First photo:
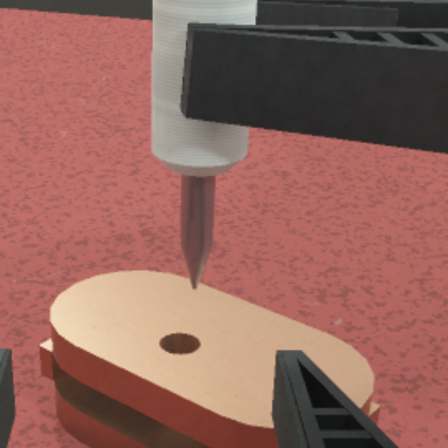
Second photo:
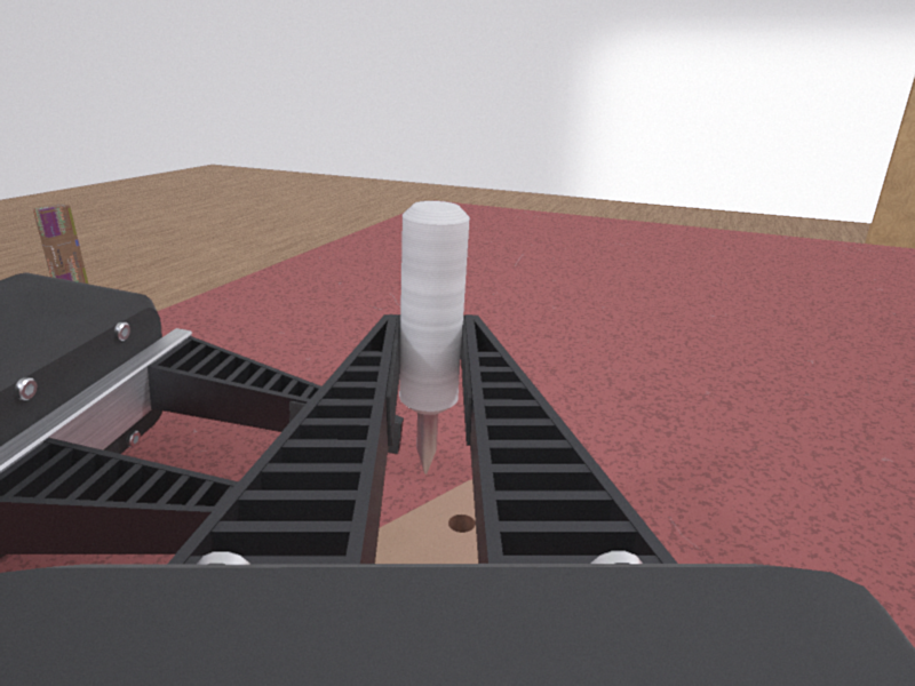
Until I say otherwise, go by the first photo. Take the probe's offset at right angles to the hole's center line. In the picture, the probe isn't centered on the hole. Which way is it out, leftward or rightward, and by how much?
Rightward, 2 mm

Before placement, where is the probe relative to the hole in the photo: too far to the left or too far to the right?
It's too far to the right.

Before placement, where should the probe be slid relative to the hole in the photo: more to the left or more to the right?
It should be slid more to the left.

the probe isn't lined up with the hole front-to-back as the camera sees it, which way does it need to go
back, away from the camera

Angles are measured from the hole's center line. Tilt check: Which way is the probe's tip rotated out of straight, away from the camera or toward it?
The tip is rotated 2° toward the camera.

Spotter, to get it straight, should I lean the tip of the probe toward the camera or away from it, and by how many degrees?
Away from the camera, 2°

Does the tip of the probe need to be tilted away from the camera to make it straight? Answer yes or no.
yes
